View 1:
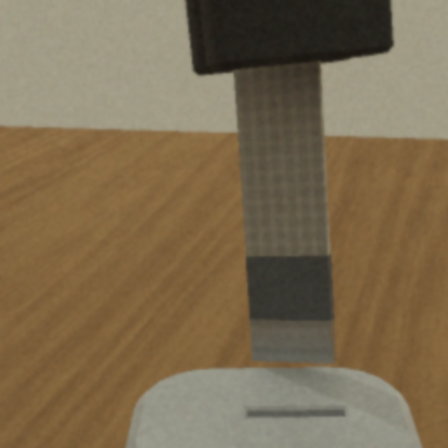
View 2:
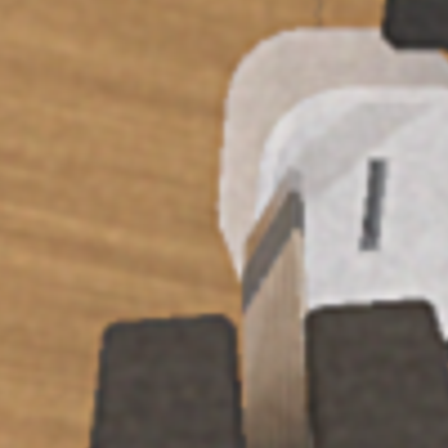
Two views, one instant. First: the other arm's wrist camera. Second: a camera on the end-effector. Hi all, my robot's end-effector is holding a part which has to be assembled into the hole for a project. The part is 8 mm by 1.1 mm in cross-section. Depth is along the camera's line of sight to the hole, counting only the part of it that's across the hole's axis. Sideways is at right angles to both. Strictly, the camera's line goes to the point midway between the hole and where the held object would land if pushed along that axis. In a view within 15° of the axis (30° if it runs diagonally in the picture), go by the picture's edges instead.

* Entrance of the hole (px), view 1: (295, 411)
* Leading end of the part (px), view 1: (294, 360)
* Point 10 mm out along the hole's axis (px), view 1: (296, 302)
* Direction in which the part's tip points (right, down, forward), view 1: [0.07, 0.98, 0.21]
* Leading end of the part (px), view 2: (272, 208)
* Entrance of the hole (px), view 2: (375, 206)
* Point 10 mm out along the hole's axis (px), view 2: (411, 263)
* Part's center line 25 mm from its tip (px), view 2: (277, 394)
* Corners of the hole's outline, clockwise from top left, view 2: (371, 159), (389, 159), (378, 253), (361, 253)
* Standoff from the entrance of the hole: 0.7 mm
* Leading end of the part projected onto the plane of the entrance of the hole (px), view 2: (270, 205)
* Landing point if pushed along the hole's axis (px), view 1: (293, 367)
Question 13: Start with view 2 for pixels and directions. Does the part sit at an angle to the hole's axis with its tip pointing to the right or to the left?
Right
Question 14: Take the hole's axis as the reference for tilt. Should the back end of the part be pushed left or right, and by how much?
Right, 11°
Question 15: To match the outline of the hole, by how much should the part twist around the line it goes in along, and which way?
Anticlockwise, 22°.
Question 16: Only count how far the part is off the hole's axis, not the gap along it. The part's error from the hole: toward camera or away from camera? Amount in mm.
Toward camera, 4.9 mm.
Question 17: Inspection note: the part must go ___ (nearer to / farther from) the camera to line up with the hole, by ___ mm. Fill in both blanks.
Farther from, 4.9 mm
